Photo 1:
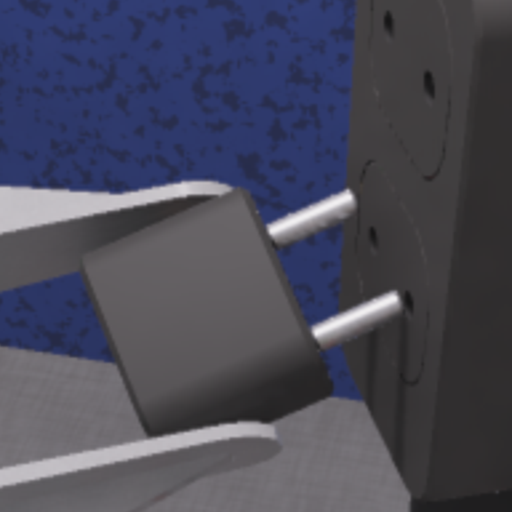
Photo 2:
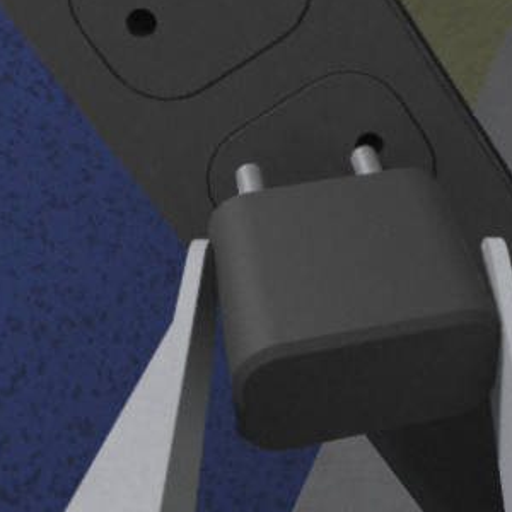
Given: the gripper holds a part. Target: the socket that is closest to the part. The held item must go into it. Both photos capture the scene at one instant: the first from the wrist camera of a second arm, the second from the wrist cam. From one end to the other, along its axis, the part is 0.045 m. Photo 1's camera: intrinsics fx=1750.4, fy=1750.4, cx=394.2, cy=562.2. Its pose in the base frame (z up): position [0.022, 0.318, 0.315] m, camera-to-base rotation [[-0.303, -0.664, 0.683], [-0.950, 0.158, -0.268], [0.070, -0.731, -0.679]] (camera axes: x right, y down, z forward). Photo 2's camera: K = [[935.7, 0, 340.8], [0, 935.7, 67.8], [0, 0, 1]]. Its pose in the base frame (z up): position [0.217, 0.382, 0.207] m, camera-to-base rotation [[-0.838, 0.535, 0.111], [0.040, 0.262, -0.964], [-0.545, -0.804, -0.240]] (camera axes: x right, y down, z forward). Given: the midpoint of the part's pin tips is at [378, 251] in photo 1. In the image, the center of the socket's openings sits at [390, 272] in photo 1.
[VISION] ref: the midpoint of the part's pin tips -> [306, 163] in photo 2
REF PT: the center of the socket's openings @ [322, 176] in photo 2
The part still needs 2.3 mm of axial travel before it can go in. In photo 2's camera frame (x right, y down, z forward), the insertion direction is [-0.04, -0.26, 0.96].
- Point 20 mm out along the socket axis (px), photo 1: [270, 287]
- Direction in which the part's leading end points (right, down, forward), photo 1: [0.92, -0.40, -0.02]
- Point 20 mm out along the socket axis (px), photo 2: [324, 227]
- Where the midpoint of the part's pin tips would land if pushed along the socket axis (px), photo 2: [306, 158]
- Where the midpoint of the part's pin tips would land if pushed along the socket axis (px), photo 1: [391, 250]
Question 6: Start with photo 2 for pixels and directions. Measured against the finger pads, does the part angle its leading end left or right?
Left
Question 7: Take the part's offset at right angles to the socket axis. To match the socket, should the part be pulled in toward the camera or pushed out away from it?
Pushed out
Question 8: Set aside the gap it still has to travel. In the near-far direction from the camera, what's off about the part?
It's too near the camera.
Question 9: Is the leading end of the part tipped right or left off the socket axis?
Left
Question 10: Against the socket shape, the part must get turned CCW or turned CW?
CCW
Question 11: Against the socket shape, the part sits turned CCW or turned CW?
CW
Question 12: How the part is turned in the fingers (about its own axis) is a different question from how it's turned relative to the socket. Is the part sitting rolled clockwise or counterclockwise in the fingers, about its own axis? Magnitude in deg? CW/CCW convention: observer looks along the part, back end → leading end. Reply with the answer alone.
0 deg
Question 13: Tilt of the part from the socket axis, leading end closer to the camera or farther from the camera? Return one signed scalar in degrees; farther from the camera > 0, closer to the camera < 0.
-19
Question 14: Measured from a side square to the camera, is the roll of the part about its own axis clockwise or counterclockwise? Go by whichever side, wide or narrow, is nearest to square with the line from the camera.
Clockwise
